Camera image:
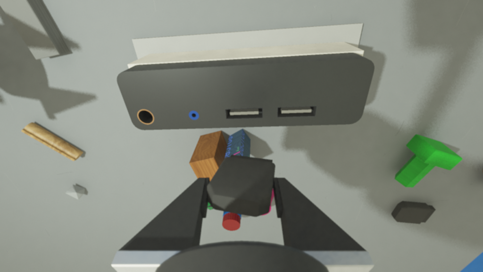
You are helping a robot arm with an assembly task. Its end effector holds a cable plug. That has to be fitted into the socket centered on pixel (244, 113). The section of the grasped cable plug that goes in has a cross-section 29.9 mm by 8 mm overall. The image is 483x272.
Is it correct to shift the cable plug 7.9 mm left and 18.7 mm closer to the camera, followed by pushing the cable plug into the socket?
Not yet. Tilt the cable plug's tail end 10° right and 10° farther from the camera, pivoting on its tip. Twist it 4° counterclockwise, as seen from its tail end. Then make that move, and slide it straight in.
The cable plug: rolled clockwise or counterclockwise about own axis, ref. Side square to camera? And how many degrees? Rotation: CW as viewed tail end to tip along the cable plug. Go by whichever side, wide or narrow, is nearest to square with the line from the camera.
counterclockwise, 15°
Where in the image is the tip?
[251, 161]
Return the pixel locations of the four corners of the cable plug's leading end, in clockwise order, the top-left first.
[231, 154], [272, 159], [271, 169], [231, 164]
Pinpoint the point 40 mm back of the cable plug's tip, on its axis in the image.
[239, 195]
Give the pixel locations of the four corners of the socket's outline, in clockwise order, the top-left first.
[225, 109], [262, 108], [262, 117], [226, 118]
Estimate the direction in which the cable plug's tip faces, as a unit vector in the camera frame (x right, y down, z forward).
[0.23, -0.36, 0.90]
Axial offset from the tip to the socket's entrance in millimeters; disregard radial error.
40.5 mm
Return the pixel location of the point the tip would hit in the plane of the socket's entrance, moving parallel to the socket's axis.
[252, 133]
